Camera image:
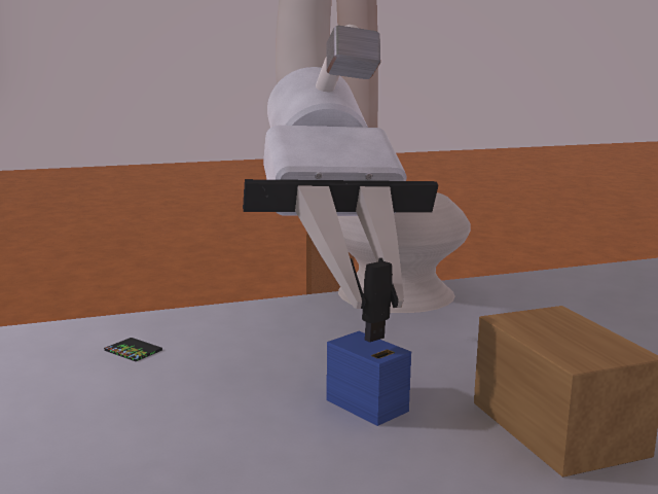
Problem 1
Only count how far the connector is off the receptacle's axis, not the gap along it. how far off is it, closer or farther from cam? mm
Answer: farther, 5.6 mm
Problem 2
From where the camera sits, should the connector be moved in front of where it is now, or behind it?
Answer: in front
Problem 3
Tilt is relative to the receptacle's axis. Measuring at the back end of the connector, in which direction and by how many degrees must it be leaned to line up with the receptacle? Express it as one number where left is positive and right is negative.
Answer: +2°
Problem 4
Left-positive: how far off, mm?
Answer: 5.0 mm
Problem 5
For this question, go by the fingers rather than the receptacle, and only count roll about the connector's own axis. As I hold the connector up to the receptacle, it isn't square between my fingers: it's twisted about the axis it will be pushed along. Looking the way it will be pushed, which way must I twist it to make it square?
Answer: Clockwise
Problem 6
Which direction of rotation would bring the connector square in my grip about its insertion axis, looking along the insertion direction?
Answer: Clockwise
